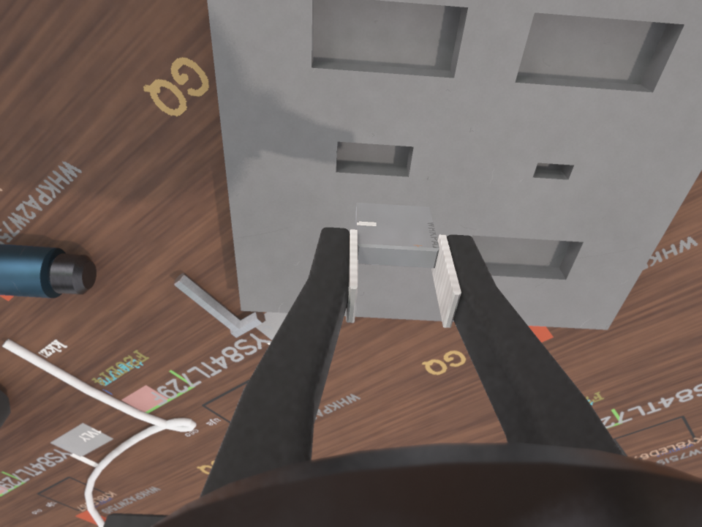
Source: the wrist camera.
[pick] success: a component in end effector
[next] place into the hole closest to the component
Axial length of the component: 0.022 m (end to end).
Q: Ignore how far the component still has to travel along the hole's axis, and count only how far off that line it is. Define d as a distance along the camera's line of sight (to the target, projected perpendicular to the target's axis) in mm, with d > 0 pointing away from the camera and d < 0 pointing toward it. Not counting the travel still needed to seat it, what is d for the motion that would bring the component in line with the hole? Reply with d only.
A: -2.8

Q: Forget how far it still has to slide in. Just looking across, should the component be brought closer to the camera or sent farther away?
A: closer

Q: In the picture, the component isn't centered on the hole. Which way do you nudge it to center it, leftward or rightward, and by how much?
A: Leftward, 3.8 mm

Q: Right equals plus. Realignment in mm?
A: -3.8 mm
